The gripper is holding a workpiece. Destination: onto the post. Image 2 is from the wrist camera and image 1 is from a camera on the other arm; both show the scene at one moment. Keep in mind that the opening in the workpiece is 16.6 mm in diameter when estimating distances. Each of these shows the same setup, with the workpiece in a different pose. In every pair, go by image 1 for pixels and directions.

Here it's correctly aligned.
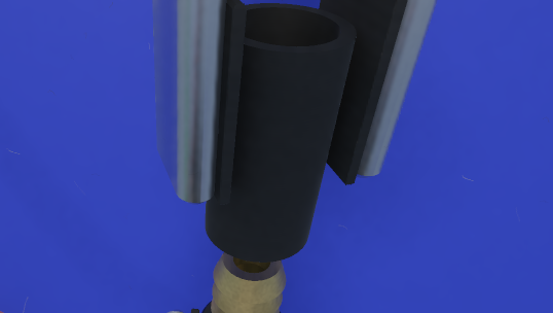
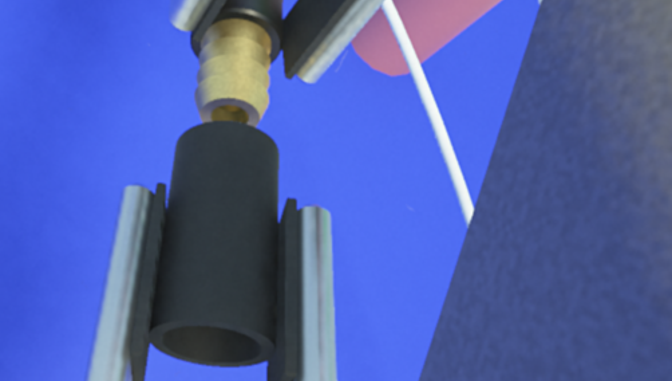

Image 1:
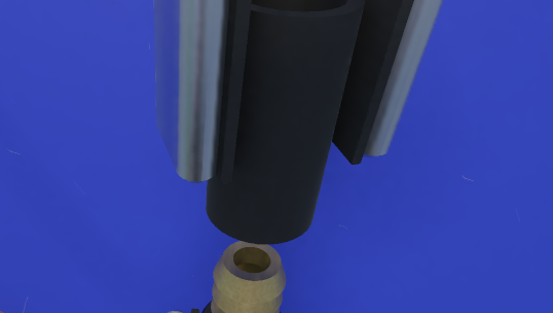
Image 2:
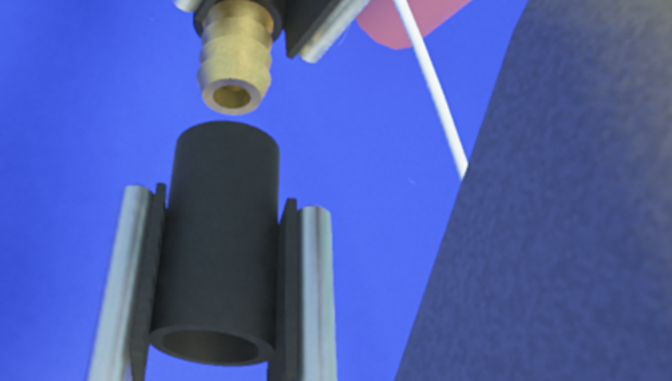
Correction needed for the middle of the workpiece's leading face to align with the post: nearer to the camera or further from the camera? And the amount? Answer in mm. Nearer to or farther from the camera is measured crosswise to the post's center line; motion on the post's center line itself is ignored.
Further, 0.1 mm
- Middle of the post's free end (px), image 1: (251, 259)
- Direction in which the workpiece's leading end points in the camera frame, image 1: [-0.04, 0.74, 0.68]

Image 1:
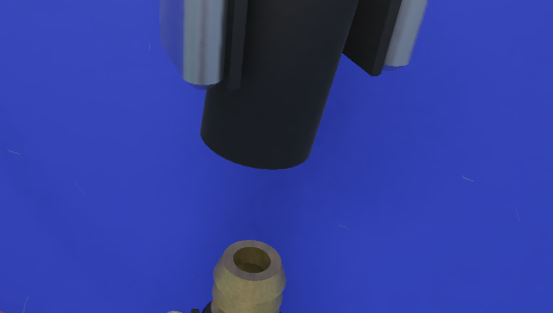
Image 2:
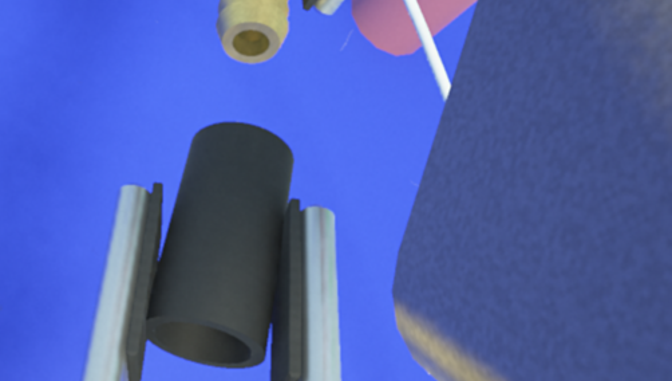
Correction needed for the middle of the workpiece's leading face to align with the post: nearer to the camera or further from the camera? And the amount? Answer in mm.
Nearer, 5.2 mm
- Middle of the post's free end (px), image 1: (251, 259)
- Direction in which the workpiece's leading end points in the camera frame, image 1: [-0.14, 0.76, 0.64]

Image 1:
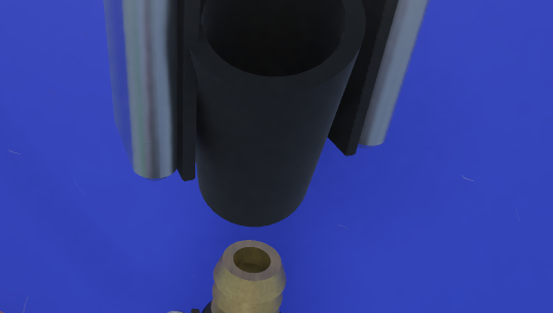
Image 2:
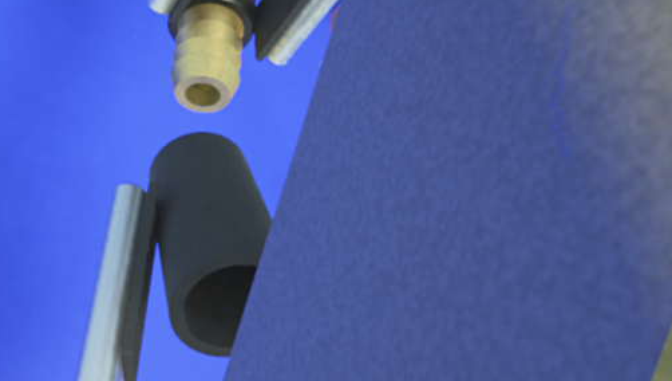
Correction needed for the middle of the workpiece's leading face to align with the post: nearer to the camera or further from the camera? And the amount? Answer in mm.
Nearer, 1.6 mm
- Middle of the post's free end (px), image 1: (251, 259)
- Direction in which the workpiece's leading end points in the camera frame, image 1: [0.04, 0.33, 0.94]

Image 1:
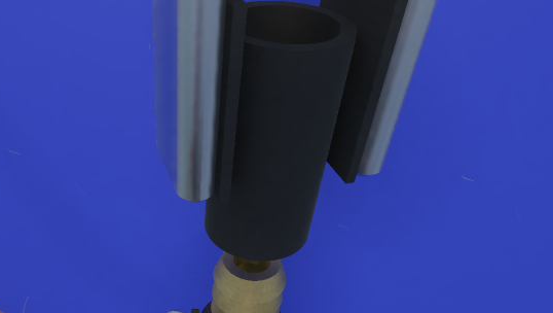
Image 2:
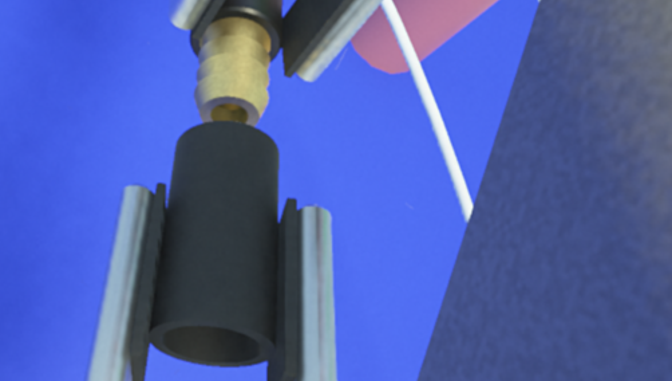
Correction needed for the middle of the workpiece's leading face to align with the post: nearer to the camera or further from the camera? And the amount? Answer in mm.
0.0 mm
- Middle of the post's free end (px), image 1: (251, 259)
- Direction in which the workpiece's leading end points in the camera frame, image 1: [-0.04, 0.74, 0.68]

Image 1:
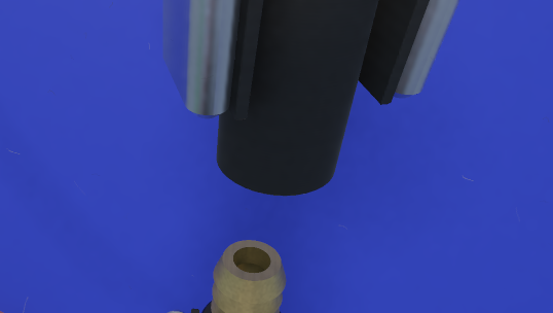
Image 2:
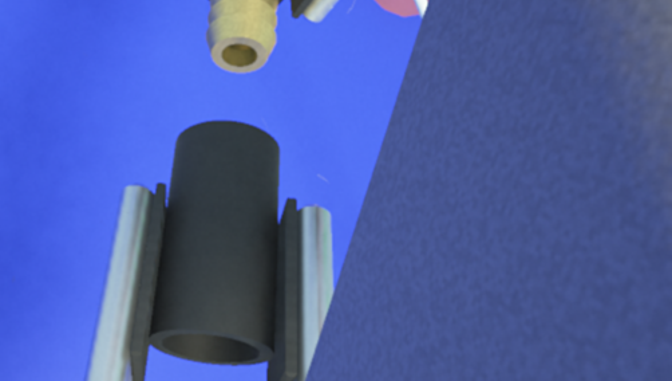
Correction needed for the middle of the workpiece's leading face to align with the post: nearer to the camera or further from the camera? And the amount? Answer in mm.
Further, 1.1 mm
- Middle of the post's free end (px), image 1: (251, 259)
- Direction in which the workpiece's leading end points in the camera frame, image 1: [-0.03, 0.74, 0.68]
